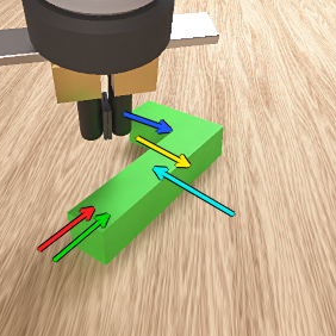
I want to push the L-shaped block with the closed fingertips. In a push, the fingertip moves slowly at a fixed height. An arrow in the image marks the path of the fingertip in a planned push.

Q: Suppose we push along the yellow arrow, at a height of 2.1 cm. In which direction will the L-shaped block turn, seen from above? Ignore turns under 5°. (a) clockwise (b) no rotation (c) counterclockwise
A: a
